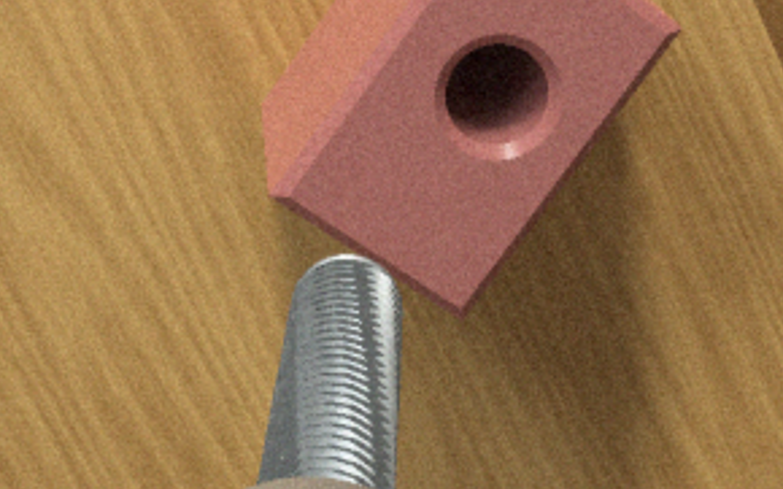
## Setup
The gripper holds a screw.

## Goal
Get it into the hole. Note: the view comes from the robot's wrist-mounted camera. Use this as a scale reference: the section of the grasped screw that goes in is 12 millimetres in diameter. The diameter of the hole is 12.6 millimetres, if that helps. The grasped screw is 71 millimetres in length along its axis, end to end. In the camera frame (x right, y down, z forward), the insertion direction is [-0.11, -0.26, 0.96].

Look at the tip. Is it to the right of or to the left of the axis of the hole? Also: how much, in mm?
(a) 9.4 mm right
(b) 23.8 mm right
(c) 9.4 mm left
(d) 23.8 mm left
d
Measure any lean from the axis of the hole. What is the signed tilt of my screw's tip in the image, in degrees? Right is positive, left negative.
6°
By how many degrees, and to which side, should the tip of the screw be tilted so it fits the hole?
6° to the left
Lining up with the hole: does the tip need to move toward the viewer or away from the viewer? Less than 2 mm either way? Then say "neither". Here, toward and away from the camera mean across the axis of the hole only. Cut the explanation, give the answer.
Toward
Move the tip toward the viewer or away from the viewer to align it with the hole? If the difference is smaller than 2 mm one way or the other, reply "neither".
Toward
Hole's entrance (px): [498, 97]
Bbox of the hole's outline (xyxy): [446, 46, 550, 148]
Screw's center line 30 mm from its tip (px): [333, 430]
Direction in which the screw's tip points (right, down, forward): [0.00, -0.27, 0.96]
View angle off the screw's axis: 22°
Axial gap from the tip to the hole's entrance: 26.9 mm
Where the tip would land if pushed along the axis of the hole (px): [332, 222]
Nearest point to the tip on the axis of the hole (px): [536, 163]
